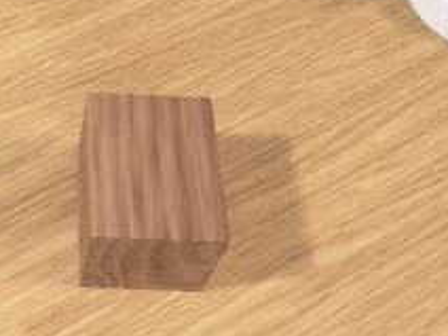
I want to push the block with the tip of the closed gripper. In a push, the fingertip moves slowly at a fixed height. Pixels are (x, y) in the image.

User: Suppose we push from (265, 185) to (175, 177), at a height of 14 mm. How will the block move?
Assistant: It slides, and turns counterclockwise by about 30° (seen from above).

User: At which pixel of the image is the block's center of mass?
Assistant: (144, 192)

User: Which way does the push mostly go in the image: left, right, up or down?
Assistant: left
